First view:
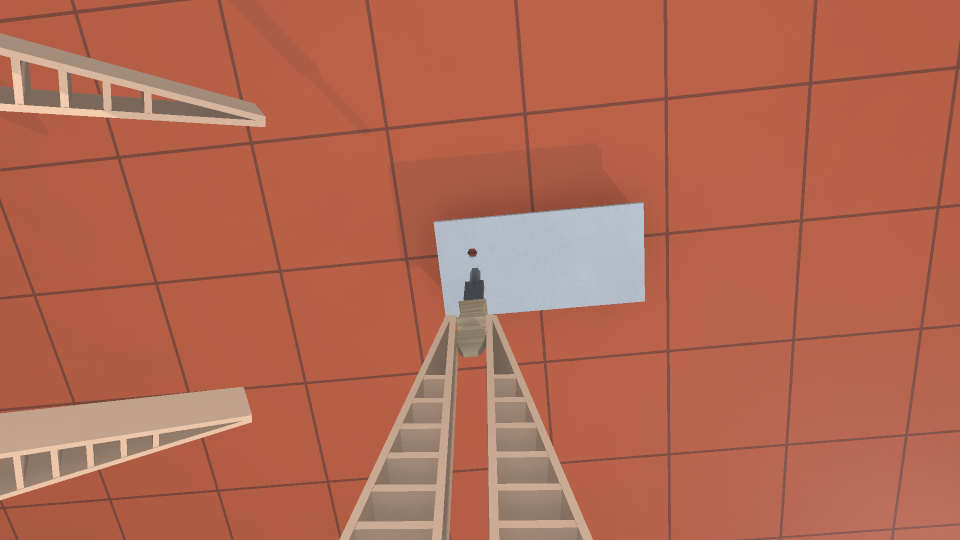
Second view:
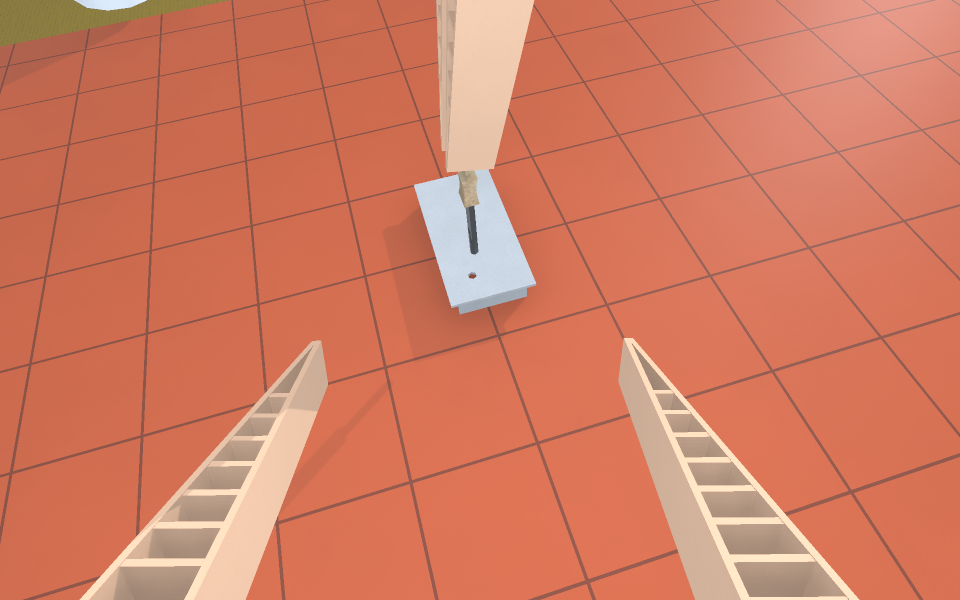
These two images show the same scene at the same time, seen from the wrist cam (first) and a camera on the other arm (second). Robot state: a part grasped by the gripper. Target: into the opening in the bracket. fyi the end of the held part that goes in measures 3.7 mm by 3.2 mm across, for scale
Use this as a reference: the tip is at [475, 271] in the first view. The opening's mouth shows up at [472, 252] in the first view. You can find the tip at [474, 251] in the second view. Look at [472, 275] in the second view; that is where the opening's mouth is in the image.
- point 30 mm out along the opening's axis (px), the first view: [470, 282]
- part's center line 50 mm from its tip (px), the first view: [471, 334]
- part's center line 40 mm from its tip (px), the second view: [467, 183]
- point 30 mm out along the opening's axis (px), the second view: [467, 231]
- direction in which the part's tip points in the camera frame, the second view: [0.05, 0.55, 0.83]
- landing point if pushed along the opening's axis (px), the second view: [476, 272]
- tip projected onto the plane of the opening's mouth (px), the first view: [476, 258]

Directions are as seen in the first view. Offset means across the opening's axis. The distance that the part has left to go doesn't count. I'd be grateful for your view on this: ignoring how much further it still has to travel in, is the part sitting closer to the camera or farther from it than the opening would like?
farther

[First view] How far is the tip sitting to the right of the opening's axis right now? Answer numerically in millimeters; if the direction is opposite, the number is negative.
1.6

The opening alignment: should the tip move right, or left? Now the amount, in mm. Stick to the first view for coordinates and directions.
left, 1.6 mm
